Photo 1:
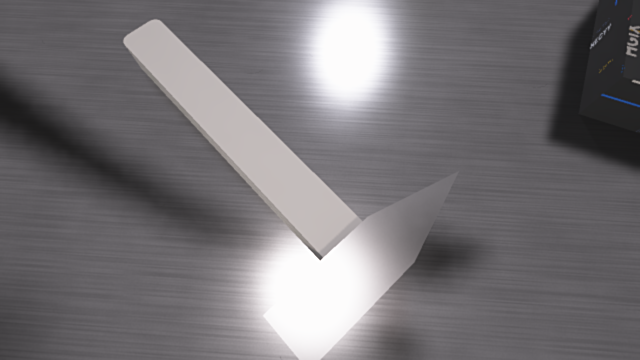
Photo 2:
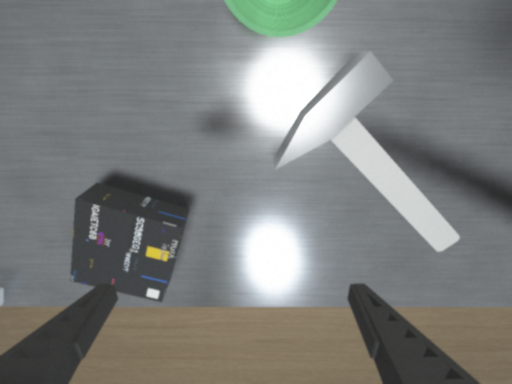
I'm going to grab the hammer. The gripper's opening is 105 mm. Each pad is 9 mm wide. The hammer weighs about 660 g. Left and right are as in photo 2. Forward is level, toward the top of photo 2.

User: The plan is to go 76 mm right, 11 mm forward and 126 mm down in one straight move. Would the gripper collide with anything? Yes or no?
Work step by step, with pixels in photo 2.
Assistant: Path of the gripper's tip: (232, 291) to (332, 169)
Height above the table: 161 mm to 35 mm
Nothing is in the way.
Answer: No
